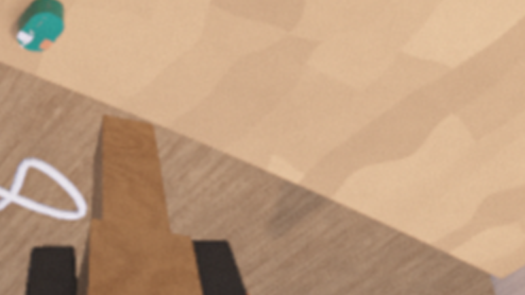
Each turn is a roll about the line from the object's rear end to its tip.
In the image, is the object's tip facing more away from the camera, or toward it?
away
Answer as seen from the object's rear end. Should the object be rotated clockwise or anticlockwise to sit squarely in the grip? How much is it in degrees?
anticlockwise, 13.2 degrees
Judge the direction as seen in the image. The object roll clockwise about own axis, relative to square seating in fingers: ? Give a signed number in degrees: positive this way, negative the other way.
13.2
